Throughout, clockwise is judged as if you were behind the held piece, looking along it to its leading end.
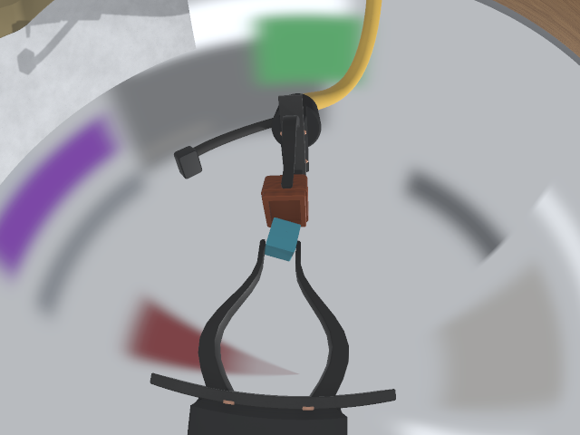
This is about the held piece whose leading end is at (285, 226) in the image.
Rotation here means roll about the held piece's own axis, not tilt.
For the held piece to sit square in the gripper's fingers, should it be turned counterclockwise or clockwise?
Counterclockwise
